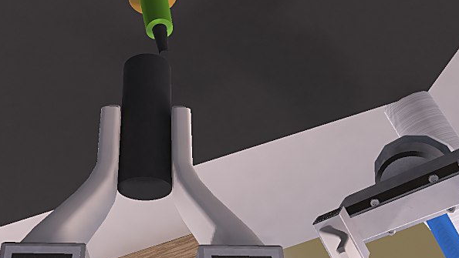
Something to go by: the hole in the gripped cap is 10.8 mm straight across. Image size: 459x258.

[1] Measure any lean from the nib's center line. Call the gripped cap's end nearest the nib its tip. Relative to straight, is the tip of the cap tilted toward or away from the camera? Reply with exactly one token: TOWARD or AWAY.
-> TOWARD

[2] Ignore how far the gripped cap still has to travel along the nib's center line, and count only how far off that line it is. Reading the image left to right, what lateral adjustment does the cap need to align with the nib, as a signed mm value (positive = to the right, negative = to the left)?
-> +5.7 mm

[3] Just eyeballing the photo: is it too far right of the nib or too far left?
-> It's too far left.

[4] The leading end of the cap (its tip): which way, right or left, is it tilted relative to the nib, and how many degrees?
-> Right, 8°

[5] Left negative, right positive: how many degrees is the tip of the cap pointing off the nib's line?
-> 8°

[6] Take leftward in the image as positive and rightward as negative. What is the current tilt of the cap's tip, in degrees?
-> -8°
